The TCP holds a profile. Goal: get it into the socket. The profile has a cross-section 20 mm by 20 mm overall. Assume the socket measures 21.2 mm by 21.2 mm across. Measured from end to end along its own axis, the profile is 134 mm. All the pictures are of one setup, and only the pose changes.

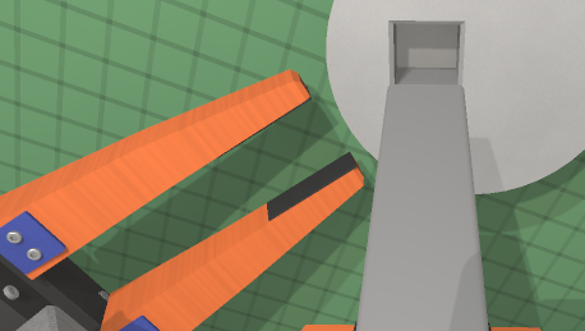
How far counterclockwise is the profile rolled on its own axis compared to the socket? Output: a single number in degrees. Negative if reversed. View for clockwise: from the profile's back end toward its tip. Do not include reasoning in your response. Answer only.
0

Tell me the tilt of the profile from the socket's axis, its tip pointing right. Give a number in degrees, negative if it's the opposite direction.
0

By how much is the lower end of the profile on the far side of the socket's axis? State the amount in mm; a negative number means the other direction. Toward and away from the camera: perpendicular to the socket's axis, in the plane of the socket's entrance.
-0.2
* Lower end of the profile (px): (425, 120)
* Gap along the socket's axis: 44.8 mm

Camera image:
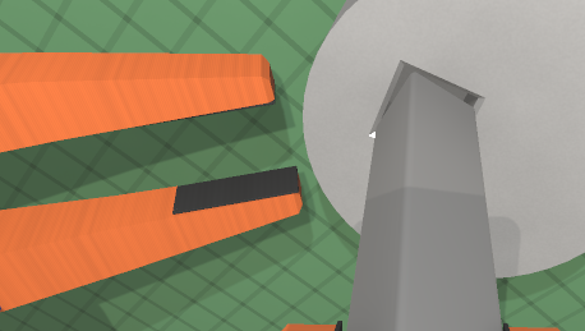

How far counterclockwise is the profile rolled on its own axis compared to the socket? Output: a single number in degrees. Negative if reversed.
-9

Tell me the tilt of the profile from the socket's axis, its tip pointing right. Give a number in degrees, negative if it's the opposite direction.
-5

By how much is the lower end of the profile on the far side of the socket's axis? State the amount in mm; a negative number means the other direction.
0.1
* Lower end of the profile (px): (424, 120)
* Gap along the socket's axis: 1.5 mm

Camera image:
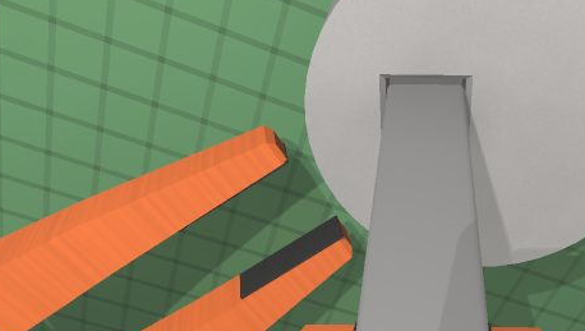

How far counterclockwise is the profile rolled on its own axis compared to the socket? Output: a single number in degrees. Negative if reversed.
0

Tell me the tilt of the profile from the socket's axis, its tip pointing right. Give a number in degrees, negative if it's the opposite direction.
0

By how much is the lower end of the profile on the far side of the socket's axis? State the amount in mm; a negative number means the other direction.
0.0
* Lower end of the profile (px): (425, 120)
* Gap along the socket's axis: 1.2 mm

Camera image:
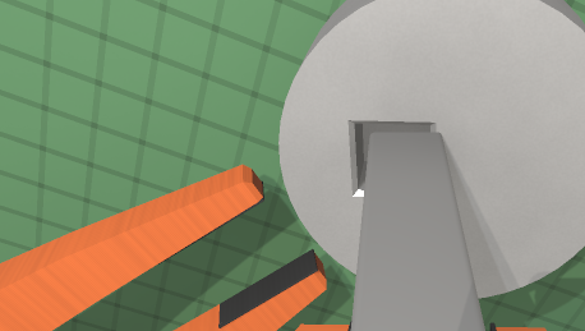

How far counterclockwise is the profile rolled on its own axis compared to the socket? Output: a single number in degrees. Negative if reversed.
0

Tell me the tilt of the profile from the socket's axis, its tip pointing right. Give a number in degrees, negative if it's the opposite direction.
-3

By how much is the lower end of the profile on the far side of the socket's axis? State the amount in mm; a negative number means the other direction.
-0.6
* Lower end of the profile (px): (406, 167)
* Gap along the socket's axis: 3.7 mm

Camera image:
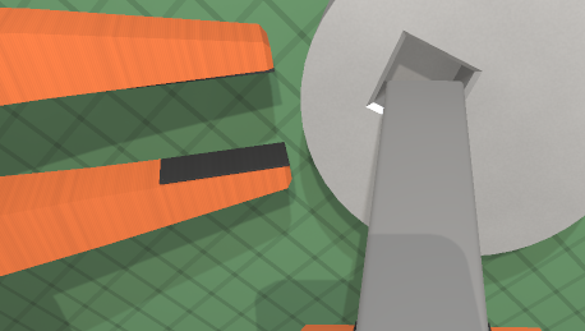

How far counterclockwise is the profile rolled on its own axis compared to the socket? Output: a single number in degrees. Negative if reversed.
27

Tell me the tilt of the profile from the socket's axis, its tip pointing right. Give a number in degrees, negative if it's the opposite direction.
0

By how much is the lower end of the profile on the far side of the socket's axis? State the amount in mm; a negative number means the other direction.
2.5
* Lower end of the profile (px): (424, 116)
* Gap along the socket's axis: 11.8 mm

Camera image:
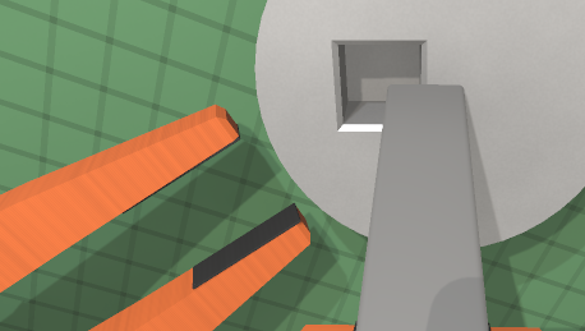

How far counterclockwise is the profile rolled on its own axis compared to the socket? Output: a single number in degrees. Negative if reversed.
0

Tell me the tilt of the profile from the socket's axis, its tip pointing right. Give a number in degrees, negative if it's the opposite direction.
2

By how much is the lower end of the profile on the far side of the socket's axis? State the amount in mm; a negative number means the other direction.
8.4
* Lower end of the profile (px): (425, 120)
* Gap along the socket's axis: 1.3 mm

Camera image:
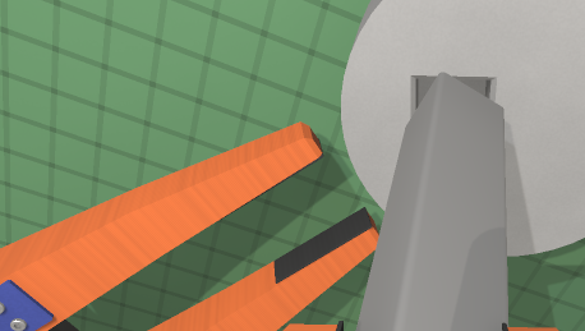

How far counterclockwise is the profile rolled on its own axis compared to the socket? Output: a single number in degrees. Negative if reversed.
-29

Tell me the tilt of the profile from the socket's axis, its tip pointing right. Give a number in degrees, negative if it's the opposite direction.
3

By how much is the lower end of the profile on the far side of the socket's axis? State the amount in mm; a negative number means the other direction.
-5.8
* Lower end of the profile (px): (453, 120)
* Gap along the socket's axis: 14.3 mm

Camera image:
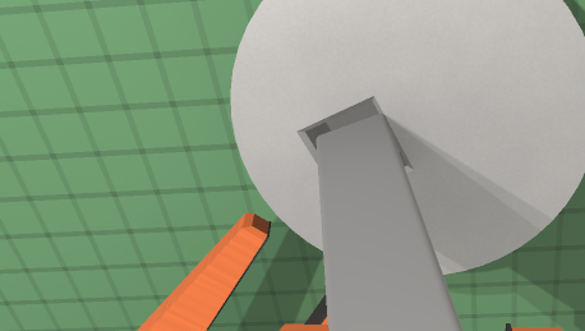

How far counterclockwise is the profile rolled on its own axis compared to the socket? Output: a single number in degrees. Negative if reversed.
-9

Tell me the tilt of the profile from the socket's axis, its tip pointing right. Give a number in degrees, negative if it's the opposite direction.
-9

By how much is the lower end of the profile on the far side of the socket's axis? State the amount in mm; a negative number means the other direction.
0.1
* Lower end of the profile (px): (362, 157)
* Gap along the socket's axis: 2.4 mm
